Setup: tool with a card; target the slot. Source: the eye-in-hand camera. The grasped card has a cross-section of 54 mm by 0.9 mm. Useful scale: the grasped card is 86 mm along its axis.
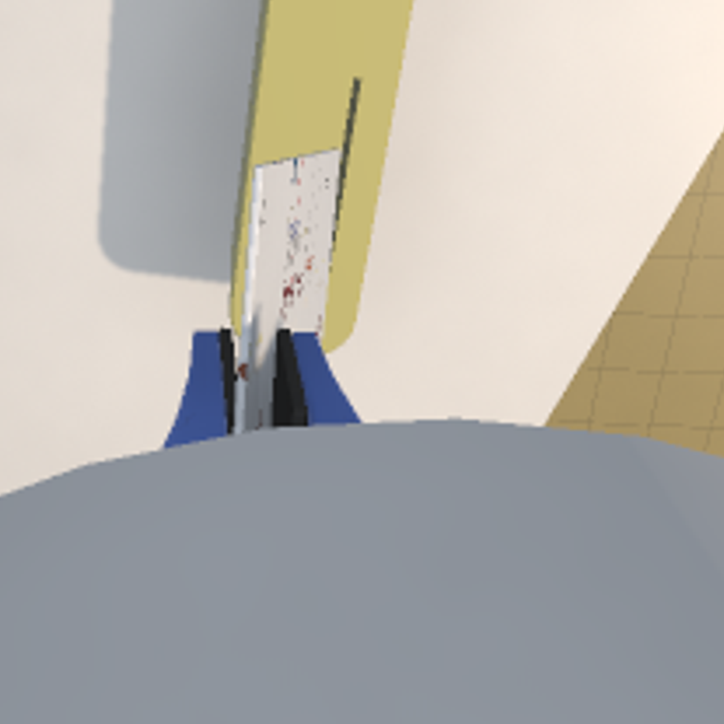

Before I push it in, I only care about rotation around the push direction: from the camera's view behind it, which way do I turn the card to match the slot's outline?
Clockwise
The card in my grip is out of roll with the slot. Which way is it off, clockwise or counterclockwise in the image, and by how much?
Counterclockwise, by 3°.
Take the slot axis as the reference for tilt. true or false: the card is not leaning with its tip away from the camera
false
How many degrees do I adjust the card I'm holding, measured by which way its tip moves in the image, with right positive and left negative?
-6°
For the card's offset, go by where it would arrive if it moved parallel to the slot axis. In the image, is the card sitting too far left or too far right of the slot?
Left
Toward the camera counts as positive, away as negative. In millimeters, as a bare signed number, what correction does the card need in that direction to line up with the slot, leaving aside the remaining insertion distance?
-3
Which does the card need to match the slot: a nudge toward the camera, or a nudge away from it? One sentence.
It needs a nudge away from the camera.
